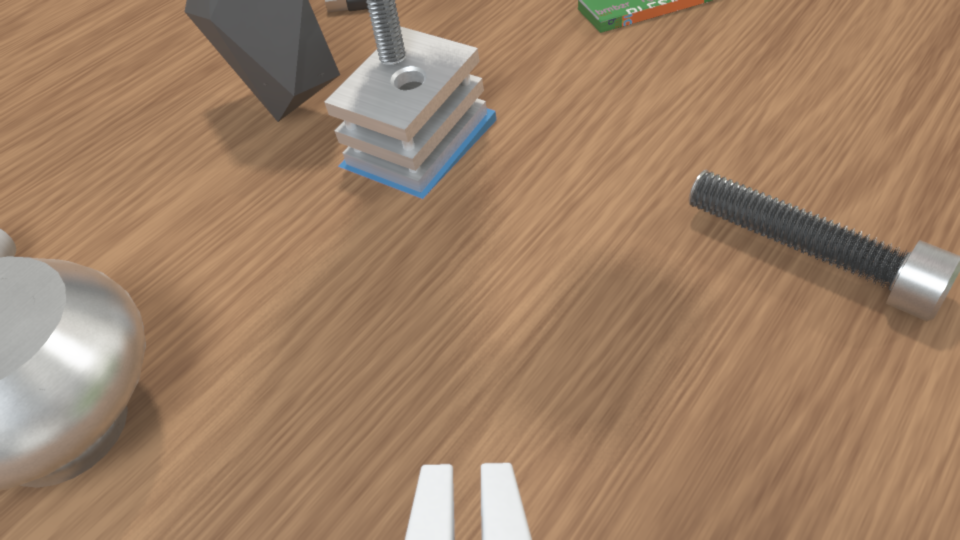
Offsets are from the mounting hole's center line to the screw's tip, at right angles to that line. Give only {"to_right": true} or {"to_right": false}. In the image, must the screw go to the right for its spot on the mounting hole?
{"to_right": true}

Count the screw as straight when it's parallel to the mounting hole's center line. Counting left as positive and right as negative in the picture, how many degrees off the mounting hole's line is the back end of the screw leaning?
-2°

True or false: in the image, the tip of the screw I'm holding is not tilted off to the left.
False

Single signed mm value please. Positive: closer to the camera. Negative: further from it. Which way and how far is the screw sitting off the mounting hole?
-13.9

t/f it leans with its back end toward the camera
false
